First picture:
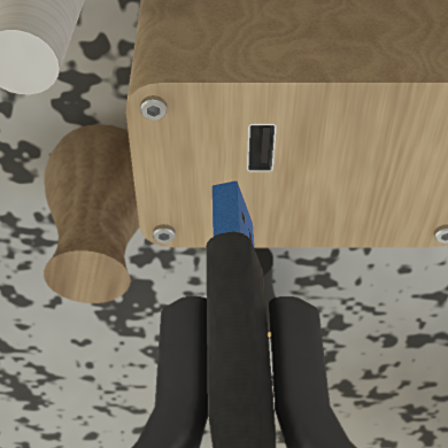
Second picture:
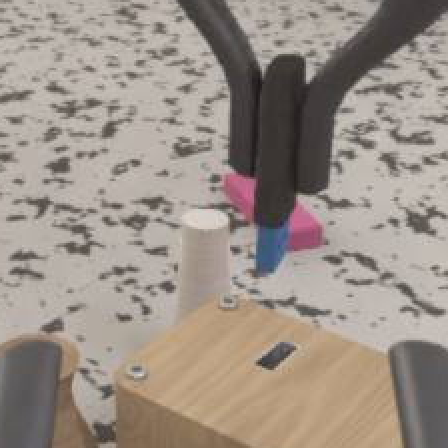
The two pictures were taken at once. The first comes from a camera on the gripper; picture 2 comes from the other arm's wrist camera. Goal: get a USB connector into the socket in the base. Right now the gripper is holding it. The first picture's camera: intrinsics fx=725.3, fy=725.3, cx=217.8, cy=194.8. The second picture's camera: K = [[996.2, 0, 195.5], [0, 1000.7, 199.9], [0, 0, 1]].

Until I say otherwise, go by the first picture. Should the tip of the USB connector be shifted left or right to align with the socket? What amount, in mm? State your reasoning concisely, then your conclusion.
Leading end at (232, 204), socket at (261, 148)
Gap along the axis ≈ 20.4 mm
Pushed straight in, it lands at (231, 128)
Its miss has a component of 28.9 px left
Scale that way ≈ 5.04 px/mm
Offset = 28.9 / 5.04 = 5.7 mm
=> right, 5.7 mm
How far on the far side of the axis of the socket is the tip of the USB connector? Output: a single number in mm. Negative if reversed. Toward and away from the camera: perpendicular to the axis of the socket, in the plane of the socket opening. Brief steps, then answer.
The first picture: leading end at (232, 204), socket at (261, 148)
The second picture: leading end at (271, 260), socket at (276, 355)
Let g be the gap along the axis, d the offset away from the first picture's camera, and s the offset to the right in the first picture
s ≈ -5.7 mm
In the first picture it looks 9.6 mm out along the axis: 0.68 g + 0.74 d + 0.02 s = 9.6
In the second picture it looks 21.2 mm out along the axis: 0.83 g - 0.5 d - 0.24 s = 21.2
Solving: g = 20.5 mm, d = -5.7 mm
=> -5.7
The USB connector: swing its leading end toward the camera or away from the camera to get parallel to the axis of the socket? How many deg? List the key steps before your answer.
Leading end at (232, 204)
30 mm back along its center line: (239, 354)
If it were straight, that would be at (235, 352)
The difference has a component of 2.1 px away from the camera
At about 3.62 px/mm, that's 2.1 / 3.62 = 0.6 mm
Its back end leans asin(0.6 / 30) = 1° that way, so its leading end points toward the camera
=> away, 1°
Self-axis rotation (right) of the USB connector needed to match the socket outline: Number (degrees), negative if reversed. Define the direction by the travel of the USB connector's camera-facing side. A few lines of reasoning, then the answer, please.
Across its leading end, its midline runs from (220, 206) to (245, 202)
Matched to the socket, that would run from (220, 204) to (245, 204)
So it's rolled about 15° left
=> 15
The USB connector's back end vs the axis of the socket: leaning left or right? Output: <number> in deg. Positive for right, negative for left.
1
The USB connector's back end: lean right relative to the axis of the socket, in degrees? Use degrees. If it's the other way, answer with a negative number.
1
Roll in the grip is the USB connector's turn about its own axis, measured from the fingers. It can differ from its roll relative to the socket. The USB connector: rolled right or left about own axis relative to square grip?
left
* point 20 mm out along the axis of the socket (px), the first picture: (265, 222)
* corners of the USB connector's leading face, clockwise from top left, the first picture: (211, 184), (236, 179), (253, 223), (229, 227)
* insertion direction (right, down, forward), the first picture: [0.00, -0.72, 0.69]
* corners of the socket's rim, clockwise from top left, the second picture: (253, 363), (281, 339), (299, 346), (271, 371)
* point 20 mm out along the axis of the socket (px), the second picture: (281, 279)
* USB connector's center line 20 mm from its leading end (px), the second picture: (277, 182)
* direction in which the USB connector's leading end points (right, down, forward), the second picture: [-0.03, 0.89, 0.45]
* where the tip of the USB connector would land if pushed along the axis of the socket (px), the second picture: (266, 336)
